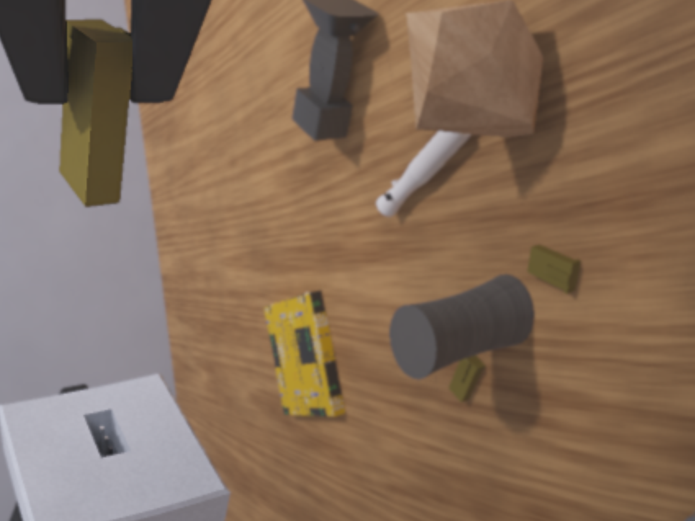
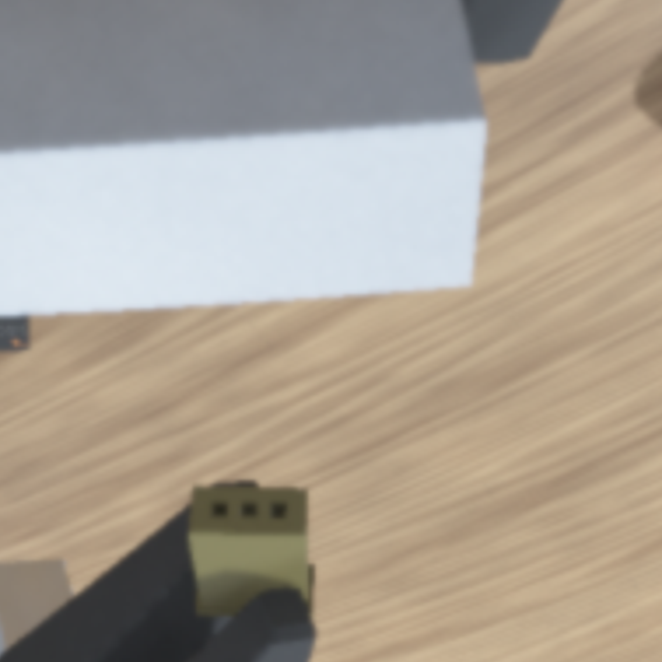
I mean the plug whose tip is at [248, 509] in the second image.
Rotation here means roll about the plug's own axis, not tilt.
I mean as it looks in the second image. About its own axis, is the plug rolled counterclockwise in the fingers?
no
